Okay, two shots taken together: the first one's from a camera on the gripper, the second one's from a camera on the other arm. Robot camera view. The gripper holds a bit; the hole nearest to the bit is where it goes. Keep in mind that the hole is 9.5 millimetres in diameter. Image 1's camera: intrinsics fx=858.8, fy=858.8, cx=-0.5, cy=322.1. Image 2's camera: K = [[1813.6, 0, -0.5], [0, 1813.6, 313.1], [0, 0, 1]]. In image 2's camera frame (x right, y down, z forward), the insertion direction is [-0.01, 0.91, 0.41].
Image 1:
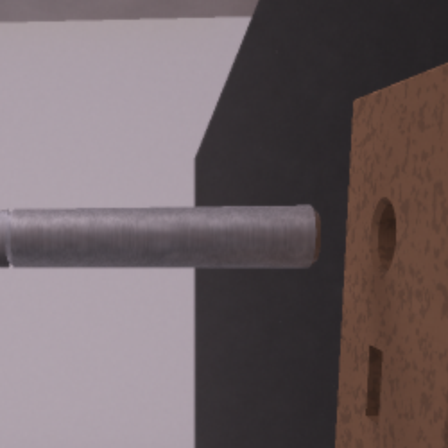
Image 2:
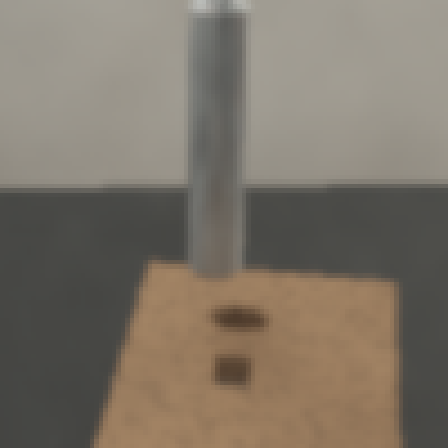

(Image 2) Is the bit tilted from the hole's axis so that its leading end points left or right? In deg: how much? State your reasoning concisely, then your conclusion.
Leading end at (214,271)
30 mm back along its center line: (217,100)
If it were straight, that would be at (225,100)
The difference has a component of 8.4 px left
At about 6.21 px/mm, that's 8.4 / 6.21 = 1.4 mm
Its back end leans asin(1.4 / 30) = 3° that way, so its leading end points right
So: Right, 3 degrees
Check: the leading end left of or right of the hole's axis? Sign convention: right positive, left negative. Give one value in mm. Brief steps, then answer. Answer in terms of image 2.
Leading end at (214,271), hole at (241,316)
Gap along the axis ≈ 8.0 mm
Pushed straight in, it lands at (212,314)
Its miss has a component of 29.2 px left
Scale that way ≈ 5.91 px/mm
Offset = 29.2 / 5.91 = 4.9 mm
So: -4.9
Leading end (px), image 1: (315,236)
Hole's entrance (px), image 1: (382,236)
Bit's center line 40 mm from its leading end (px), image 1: (49,238)
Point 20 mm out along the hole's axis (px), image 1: (239,236)
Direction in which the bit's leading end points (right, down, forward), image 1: [0.99, 0.01, -0.15]
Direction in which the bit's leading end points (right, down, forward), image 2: [0.03, 0.91, 0.41]
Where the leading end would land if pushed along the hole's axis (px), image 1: (371,236)
